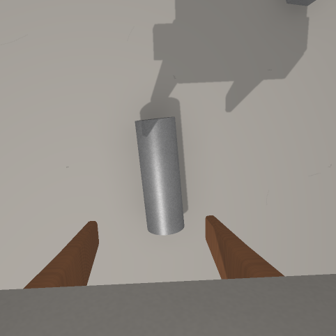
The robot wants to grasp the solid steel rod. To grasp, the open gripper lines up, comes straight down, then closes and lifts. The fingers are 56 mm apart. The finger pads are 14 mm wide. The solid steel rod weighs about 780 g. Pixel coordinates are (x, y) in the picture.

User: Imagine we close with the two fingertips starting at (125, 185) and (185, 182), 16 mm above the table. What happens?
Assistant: It's held firmly, and lifts cleanly.
